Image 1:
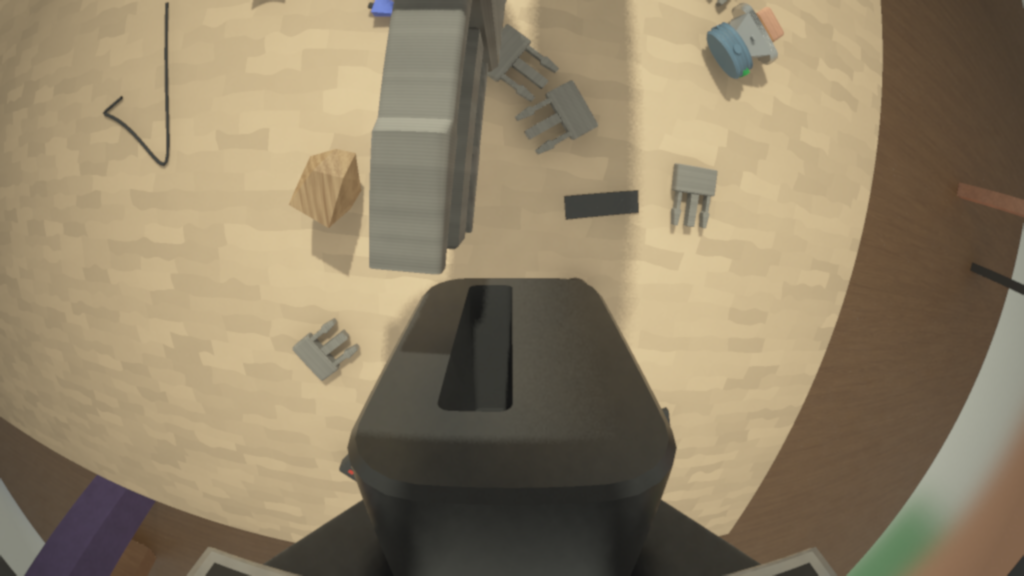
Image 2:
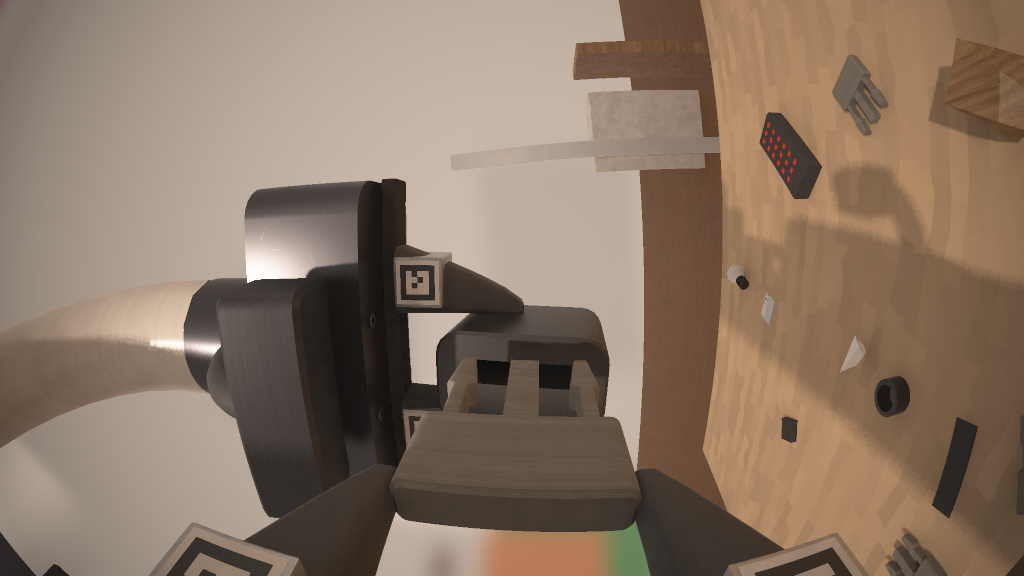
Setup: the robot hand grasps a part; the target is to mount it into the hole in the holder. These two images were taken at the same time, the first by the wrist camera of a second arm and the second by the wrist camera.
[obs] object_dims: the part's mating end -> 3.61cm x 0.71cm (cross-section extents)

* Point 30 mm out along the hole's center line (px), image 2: (515, 423)

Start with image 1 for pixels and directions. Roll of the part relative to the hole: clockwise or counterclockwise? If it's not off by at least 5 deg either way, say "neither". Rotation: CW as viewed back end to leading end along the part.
neither
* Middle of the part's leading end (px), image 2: (524, 371)
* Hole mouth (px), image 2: (529, 375)
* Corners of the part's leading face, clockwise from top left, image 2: (463, 357), (587, 360), (585, 384), (464, 380)
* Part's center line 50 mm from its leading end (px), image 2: (513, 512)
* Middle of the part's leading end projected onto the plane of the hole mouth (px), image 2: (530, 355)
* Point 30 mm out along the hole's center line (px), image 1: (480, 106)
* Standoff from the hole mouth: 12.6 mm
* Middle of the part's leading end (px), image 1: (434, 243)

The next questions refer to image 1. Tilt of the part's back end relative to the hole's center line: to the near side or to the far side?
Far side

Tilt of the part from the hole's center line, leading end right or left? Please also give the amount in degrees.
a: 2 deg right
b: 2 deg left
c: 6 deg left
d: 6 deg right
c

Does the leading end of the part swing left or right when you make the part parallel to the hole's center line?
Right
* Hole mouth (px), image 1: (484, 330)
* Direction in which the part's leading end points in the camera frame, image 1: [-0.10, 0.96, 0.26]
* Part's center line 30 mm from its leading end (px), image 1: (456, 20)
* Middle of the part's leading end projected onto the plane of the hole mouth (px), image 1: (440, 330)
